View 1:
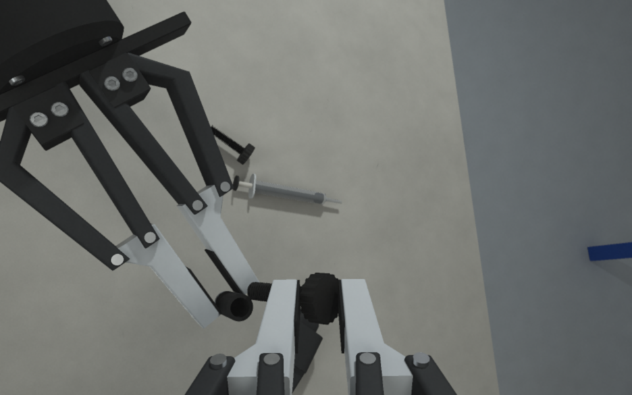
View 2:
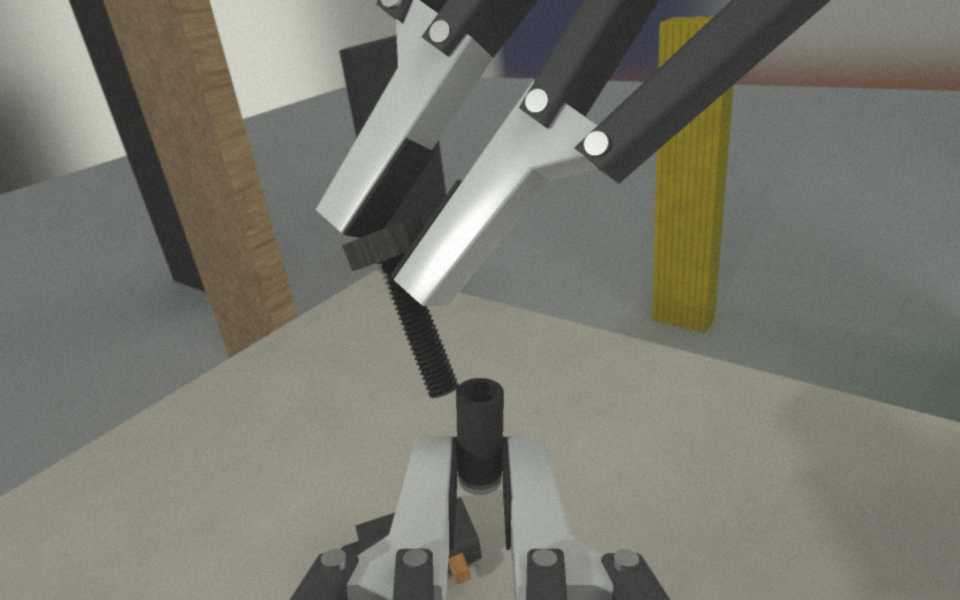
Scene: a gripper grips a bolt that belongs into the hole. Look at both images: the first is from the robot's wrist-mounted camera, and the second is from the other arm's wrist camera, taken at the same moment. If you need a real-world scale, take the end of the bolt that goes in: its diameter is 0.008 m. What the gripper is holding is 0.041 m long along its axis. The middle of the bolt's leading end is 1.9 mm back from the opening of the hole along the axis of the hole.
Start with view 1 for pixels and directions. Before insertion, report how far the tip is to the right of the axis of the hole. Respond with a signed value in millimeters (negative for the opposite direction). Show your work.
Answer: Tip at (253, 290), hole at (240, 307)
Gap along the axis ≈ 1.9 mm
Pushed straight in, it lands at (252, 290)
Its miss has a component of 11.6 px to the right
Scale that way ≈ 2.23 px/mm
Offset = 11.6 / 2.23 = 5.2 mm
So: 5.2
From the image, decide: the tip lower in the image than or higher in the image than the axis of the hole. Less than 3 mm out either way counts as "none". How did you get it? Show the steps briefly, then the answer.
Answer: Tip at (253, 290), hole at (240, 307)
Gap along the axis ≈ 1.9 mm
Pushed straight in, it lands at (252, 290)
Its miss has a component of 16.6 px toward the top of the picture
Scale that way ≈ 2.34 px/mm
Offset = 16.6 / 2.34 = 7.1 mm
So: higher
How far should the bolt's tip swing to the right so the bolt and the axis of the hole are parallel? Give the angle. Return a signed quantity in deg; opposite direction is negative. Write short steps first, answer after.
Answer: Tip at (253, 290)
30 mm back along its center line: (306, 296)
If it were straight, that would be at (274, 294)
The difference has a component of 35.0 px to the right
At about 2.44 px/mm, that's 35.0 / 2.44 = 14.3 mm
Its rear end leans asin(14.3 / 30) = 28° that way, so its tip points to the left
So: 28
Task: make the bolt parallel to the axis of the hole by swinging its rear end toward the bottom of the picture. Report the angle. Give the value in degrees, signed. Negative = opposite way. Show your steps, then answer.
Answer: Tip at (253, 290)
30 mm back along its center line: (306, 296)
If it were straight, that would be at (274, 294)
The difference has a component of 3.5 px toward the bottom of the picture
At about 2.65 px/mm, that's 3.5 / 2.65 = 1.3 mm
Its rear end leans asin(1.3 / 30) = 2° that way, so its tip points toward the top of the picture
So: -2
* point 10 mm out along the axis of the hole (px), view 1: (245, 309)
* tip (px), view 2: (444, 391)
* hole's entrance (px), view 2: (480, 391)
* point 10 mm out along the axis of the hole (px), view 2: (480, 357)
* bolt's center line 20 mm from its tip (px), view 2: (414, 314)
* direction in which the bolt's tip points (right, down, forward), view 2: [0.35, 0.93, 0.14]
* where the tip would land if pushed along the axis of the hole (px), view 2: (444, 397)
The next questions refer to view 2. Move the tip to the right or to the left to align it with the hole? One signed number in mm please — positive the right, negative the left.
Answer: 8.6
